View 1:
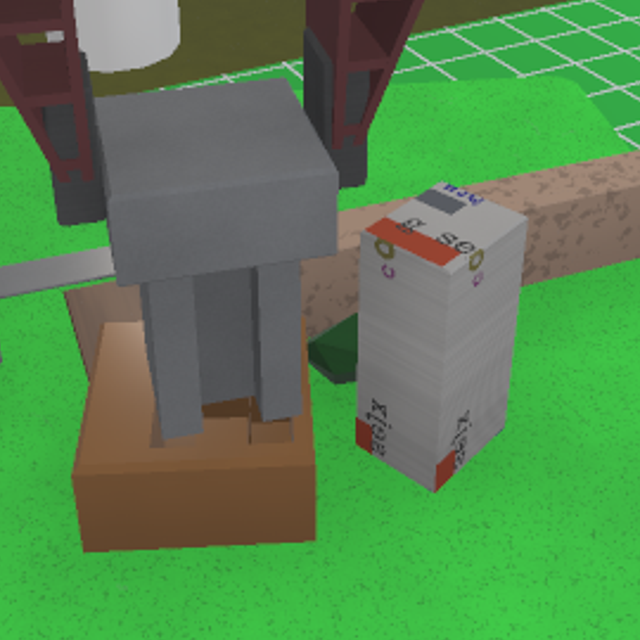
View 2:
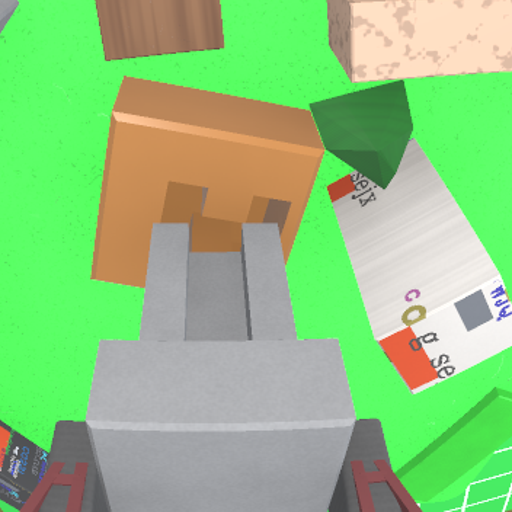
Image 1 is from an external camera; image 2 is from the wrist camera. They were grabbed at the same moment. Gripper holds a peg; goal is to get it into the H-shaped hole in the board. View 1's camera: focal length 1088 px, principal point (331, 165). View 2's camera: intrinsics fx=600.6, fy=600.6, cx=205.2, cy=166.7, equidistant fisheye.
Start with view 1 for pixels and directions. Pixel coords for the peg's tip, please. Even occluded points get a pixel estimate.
(220, 381)

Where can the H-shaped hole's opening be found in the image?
(223, 396)

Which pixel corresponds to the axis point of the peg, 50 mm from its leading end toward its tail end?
(211, 211)

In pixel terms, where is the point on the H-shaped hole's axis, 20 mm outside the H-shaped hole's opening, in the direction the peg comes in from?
(219, 334)

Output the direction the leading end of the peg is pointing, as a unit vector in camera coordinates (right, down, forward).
[-0.01, 0.87, 0.49]

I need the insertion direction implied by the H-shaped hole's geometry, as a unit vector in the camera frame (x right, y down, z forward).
[-0.01, 0.87, 0.49]

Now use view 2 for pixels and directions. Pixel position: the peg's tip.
(214, 272)

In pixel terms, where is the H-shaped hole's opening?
(217, 241)

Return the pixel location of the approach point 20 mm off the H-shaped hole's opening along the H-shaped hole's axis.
(219, 286)

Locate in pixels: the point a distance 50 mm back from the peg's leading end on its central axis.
(217, 413)

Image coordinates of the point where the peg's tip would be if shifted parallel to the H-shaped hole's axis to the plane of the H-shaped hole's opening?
(214, 253)

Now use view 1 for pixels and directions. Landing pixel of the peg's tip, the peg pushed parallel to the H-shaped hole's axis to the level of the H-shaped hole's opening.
(222, 408)

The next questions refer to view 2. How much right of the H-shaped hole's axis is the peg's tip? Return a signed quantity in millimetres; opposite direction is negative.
-1.1

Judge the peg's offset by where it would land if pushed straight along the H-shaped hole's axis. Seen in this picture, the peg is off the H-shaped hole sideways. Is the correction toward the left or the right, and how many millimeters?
Toward the right, 1.1 mm

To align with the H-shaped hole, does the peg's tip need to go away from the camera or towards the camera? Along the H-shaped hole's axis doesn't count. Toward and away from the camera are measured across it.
towards

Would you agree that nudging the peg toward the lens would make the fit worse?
No

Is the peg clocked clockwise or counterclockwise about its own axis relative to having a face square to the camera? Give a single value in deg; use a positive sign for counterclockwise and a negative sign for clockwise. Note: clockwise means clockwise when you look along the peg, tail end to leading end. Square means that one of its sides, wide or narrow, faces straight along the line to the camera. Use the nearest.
-1.5

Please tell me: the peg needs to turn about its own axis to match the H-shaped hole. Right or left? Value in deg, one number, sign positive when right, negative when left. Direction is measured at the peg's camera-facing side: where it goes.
11.4

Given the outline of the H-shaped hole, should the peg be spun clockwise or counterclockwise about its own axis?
clockwise

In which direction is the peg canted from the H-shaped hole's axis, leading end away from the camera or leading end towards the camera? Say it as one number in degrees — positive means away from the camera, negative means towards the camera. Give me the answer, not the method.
0.0

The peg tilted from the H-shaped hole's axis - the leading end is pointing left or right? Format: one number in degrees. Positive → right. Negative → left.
0.0

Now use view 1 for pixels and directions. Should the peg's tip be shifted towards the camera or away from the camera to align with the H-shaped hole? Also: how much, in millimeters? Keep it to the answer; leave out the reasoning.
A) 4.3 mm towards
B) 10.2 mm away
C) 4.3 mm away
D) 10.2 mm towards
C

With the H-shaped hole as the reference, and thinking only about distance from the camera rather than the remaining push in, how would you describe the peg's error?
Closer to the camera than the target
